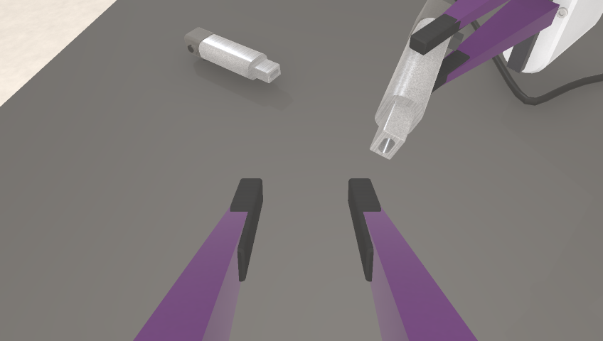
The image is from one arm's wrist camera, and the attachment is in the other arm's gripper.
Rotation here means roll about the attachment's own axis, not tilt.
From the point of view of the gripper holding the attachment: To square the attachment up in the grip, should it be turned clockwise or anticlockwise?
clockwise
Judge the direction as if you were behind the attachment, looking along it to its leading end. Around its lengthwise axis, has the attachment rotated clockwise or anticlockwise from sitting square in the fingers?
anticlockwise
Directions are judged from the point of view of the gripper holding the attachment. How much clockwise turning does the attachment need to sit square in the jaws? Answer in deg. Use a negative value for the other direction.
+20
